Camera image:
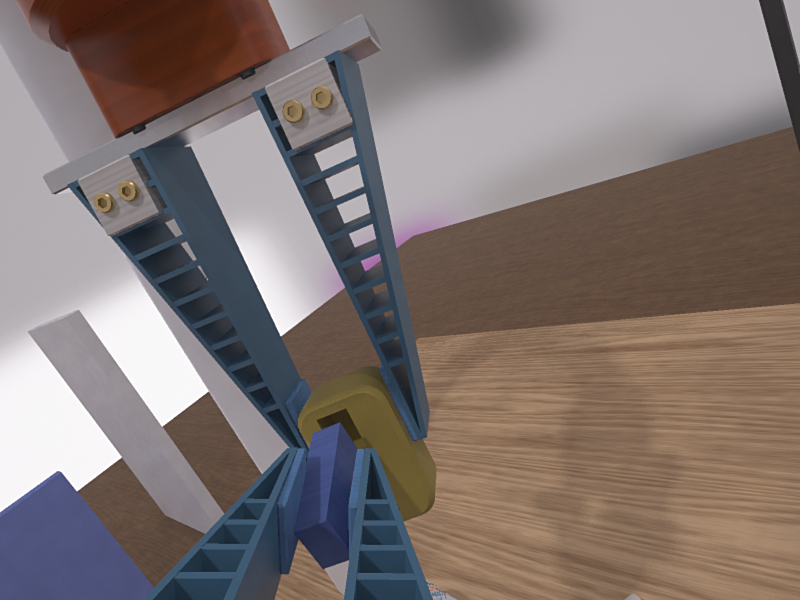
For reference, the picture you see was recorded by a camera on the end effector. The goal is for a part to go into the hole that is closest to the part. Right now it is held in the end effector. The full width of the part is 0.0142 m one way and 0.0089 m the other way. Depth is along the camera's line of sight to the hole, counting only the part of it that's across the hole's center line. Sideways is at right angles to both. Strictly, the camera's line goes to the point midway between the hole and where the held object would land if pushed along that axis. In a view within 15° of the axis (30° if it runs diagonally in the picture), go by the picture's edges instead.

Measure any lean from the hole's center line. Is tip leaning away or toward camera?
toward

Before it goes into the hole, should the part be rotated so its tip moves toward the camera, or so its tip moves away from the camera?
It should be rotated so its tip moves away from the camera.

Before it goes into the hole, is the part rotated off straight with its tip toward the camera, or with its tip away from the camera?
It's rotated with its tip toward the camera.

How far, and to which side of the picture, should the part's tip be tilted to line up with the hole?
9° to the right

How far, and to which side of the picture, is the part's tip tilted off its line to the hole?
9° to the left

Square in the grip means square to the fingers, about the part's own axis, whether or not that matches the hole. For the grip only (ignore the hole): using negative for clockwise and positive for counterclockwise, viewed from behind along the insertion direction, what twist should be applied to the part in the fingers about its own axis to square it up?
-27°

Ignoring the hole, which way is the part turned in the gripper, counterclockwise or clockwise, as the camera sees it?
It's turned counterclockwise in the gripper.

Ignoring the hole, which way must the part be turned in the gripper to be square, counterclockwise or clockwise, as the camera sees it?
It must be turned clockwise in the gripper.
